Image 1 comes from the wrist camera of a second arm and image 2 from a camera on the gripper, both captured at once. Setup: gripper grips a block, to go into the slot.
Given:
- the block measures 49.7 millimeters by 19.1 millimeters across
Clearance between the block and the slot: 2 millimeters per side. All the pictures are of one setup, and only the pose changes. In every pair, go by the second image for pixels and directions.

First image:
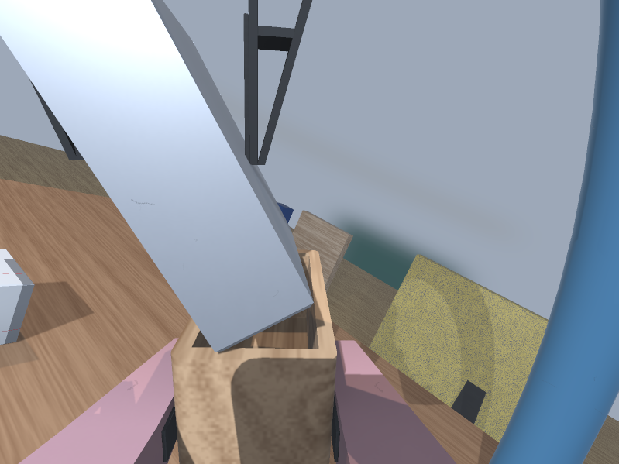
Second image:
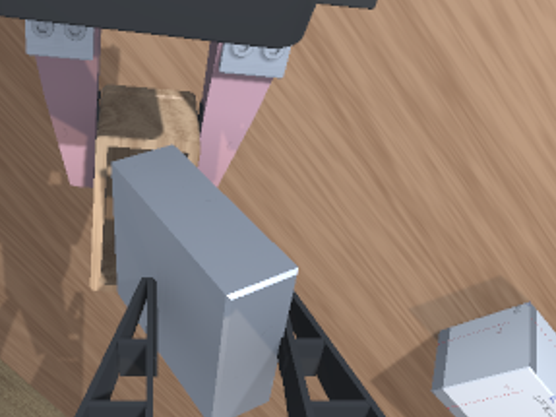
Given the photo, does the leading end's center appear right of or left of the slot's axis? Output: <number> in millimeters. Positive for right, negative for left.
0.5
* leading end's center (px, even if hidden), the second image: [141, 222]
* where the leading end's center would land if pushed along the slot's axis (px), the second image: [142, 213]
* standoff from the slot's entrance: 4.4 mm

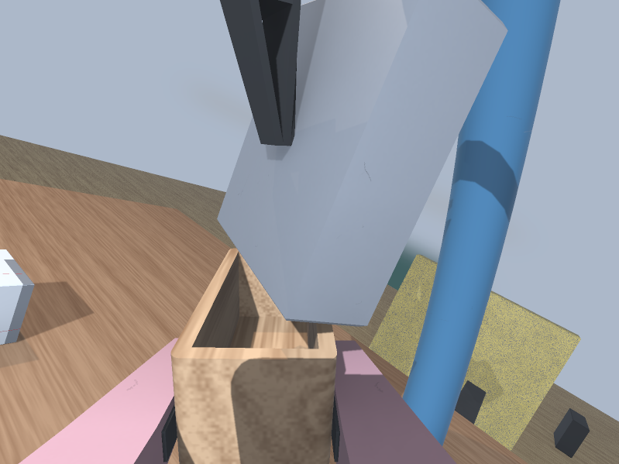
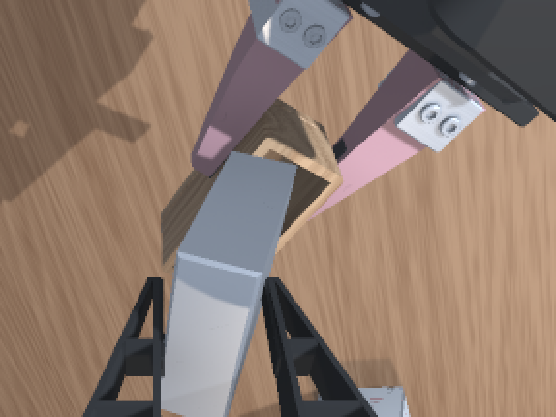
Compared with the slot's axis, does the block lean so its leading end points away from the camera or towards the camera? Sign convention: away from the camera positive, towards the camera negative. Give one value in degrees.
13
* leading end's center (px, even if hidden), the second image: [248, 230]
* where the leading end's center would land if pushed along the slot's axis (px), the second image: [246, 217]
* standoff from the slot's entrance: 6.9 mm

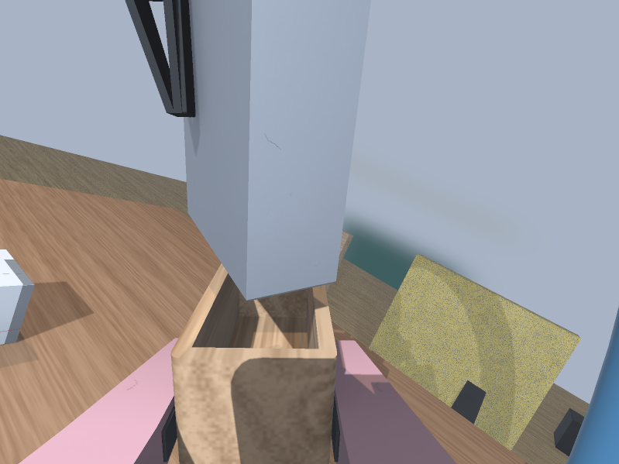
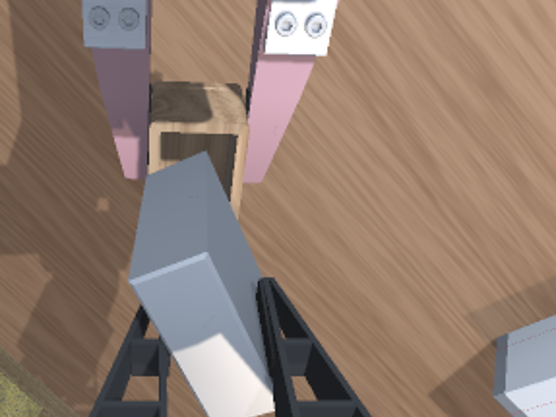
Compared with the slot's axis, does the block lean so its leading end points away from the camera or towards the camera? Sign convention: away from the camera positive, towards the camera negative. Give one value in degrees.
6
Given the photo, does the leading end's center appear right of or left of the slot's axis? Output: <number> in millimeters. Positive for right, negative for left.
4.6
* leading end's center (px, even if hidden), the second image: [208, 230]
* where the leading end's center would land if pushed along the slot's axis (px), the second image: [207, 211]
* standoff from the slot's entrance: 11.0 mm

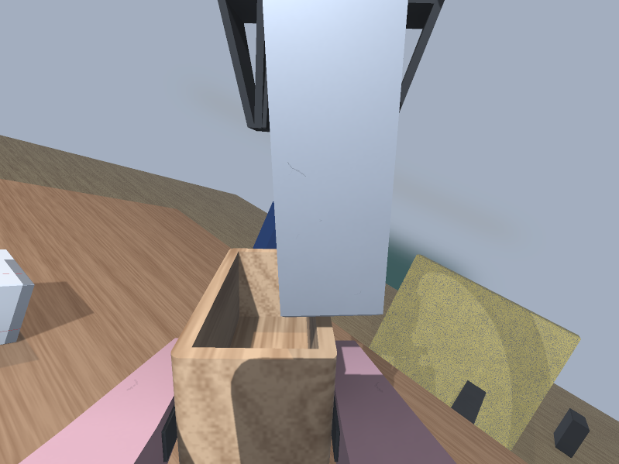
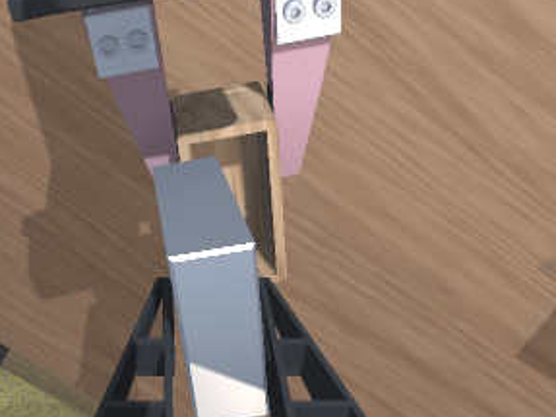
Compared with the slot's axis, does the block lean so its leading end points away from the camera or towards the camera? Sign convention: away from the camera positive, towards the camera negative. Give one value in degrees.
7
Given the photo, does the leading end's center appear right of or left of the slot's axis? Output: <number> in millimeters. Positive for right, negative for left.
-14.4
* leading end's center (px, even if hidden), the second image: [194, 235]
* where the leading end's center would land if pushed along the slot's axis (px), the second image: [192, 222]
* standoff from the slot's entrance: 7.9 mm
